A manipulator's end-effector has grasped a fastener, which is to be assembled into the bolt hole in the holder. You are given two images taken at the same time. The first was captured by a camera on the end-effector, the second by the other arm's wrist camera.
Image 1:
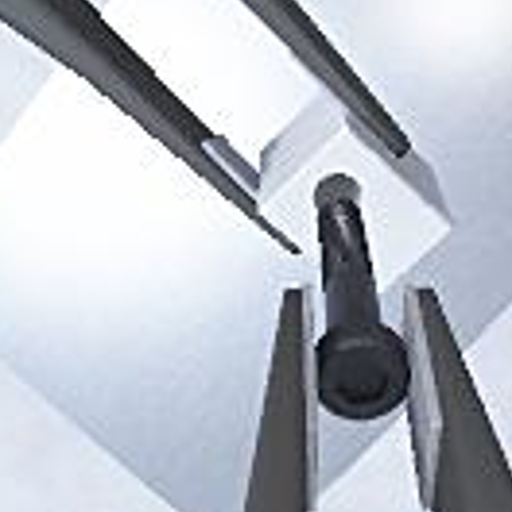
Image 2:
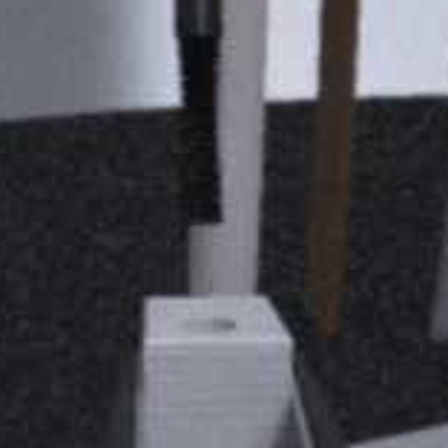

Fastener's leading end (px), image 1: (339, 217)
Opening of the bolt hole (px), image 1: (337, 196)
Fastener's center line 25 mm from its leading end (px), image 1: (348, 280)
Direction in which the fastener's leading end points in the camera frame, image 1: [0.04, -0.34, 0.94]
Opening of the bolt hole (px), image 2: (209, 324)
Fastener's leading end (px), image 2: (200, 222)
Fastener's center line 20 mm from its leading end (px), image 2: (199, 96)
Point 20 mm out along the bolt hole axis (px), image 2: (209, 204)
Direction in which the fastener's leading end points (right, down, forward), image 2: [0.01, 0.98, 0.20]
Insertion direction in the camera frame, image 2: [0.01, 0.98, 0.20]
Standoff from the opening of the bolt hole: 18 mm
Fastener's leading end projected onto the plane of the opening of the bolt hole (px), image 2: (200, 328)
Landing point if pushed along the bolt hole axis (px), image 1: (334, 182)

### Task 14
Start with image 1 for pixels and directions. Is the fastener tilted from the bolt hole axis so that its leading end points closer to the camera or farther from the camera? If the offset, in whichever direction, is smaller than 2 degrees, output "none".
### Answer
none

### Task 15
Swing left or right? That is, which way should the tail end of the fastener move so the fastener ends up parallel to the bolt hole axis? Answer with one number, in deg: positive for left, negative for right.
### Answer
0

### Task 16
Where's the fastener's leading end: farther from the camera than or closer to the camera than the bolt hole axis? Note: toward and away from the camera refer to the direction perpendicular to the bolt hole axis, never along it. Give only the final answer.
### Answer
Closer

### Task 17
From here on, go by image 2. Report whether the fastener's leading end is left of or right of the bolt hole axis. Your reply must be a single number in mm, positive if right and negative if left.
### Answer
-1
